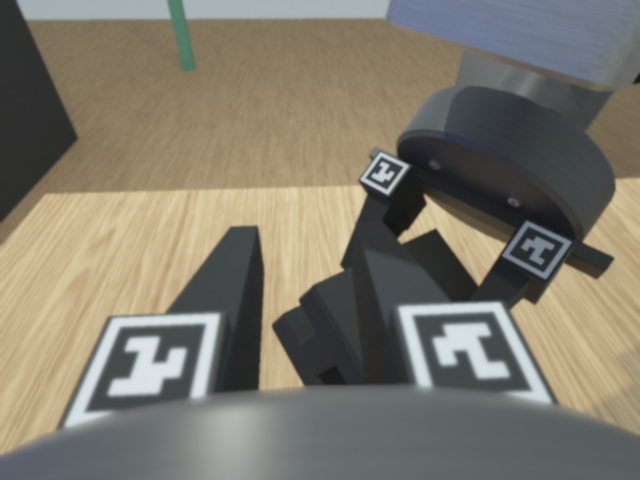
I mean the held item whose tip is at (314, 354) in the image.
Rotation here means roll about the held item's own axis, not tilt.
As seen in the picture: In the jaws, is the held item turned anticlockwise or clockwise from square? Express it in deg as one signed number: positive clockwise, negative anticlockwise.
27
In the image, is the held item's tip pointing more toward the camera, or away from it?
toward
